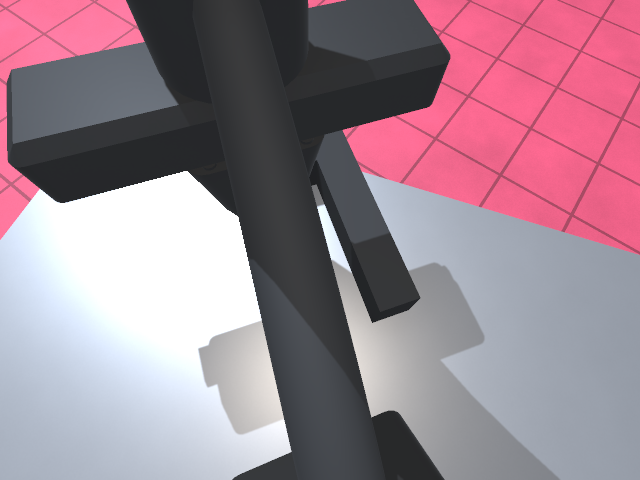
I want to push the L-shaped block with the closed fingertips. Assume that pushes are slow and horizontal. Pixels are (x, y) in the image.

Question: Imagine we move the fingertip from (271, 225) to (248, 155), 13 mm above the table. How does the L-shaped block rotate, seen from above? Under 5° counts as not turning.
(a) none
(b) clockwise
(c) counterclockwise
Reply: b
